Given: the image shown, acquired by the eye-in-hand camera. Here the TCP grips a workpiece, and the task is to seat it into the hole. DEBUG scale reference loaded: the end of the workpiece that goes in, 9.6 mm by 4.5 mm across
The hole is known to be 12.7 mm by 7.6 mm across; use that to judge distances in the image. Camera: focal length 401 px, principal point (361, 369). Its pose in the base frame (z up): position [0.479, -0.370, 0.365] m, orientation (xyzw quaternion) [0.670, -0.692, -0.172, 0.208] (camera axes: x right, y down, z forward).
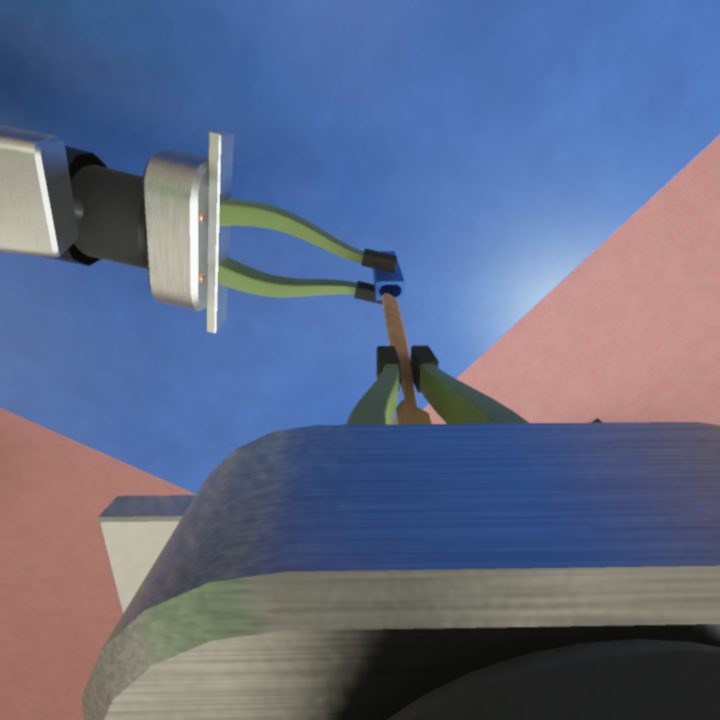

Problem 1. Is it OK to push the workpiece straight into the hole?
Not yet. Roll the workpiece 33° counterclockwise, as seen from its rear end. Move the workpiece 0.0014 m right and 0.0032 m toward the camera. Then slide it straight in.
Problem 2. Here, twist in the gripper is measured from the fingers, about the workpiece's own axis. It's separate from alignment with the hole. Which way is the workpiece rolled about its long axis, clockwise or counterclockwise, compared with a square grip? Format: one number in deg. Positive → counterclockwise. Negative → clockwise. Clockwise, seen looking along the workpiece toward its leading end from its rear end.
-31
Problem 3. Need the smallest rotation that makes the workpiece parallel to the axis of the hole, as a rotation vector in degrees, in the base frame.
[0, 0, 0]
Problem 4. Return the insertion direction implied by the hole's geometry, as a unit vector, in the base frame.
[0.00, -0.04, -1.00]
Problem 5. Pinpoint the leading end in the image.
(389, 296)
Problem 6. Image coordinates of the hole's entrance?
(390, 291)
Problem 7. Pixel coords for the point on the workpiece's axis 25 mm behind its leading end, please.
(392, 314)
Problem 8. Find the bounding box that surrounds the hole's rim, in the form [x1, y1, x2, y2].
[379, 284, 401, 297]
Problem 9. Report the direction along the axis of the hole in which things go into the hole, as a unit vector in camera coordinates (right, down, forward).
[-0.02, -0.52, 0.86]
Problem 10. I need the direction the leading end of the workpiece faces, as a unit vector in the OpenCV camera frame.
[-0.02, -0.52, 0.86]
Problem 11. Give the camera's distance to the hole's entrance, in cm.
23.2 cm
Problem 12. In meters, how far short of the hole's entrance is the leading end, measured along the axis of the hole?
0.0001 m
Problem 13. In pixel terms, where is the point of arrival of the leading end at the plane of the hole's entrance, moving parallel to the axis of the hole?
(389, 296)
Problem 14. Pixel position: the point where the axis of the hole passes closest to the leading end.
(390, 291)
